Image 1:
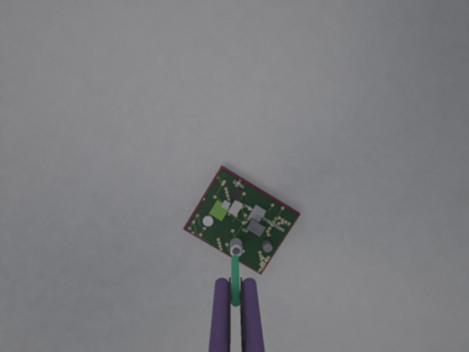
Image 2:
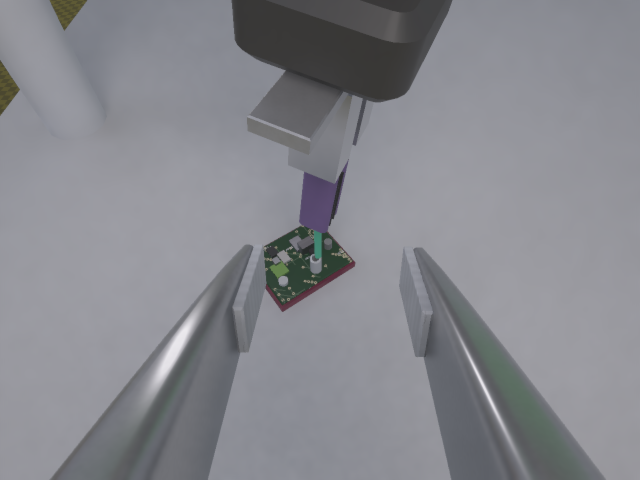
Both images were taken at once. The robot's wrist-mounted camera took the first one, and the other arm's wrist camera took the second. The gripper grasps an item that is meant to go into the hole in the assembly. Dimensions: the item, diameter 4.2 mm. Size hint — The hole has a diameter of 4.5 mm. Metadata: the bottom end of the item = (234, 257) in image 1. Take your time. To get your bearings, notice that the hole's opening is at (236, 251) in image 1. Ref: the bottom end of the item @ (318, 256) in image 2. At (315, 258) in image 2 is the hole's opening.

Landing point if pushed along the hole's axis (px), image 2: (318, 260)
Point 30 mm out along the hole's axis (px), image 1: (236, 273)
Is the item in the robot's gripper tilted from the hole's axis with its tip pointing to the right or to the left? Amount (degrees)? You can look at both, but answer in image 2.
0°
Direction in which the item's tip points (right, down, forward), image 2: [0.01, 0.58, 0.82]
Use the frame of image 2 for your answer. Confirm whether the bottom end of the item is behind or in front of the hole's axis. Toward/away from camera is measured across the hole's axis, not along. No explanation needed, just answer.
In front
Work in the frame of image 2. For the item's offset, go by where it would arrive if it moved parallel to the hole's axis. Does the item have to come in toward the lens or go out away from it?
out
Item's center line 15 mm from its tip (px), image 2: (317, 242)
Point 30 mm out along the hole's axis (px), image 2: (314, 230)
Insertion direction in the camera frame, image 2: [0.01, 0.58, 0.82]
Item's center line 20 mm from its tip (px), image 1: (235, 272)
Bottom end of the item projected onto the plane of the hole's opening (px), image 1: (234, 254)
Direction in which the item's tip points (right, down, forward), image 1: [-0.01, -0.13, 0.99]
